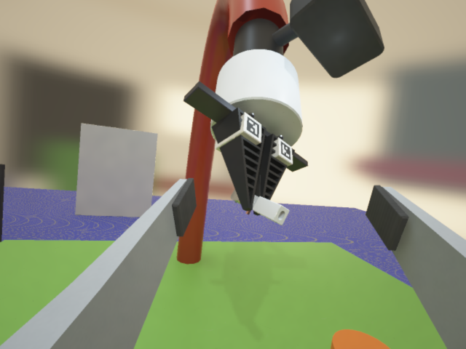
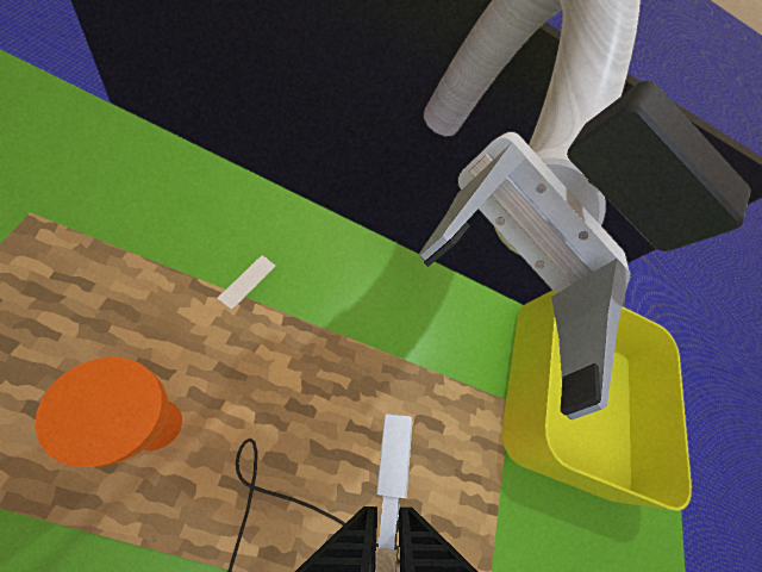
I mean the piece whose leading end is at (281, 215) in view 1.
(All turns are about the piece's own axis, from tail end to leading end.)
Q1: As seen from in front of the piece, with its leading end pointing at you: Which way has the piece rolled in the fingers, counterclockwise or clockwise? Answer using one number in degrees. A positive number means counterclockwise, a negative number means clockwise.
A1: -5
